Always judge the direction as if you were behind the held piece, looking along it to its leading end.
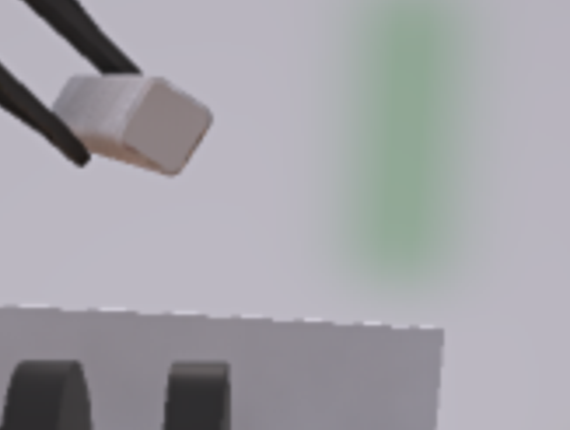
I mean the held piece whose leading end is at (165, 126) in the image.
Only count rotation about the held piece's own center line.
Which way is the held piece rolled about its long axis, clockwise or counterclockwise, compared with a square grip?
Clockwise
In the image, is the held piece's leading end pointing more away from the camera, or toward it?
Toward
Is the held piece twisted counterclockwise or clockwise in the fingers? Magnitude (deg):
Clockwise, 14°
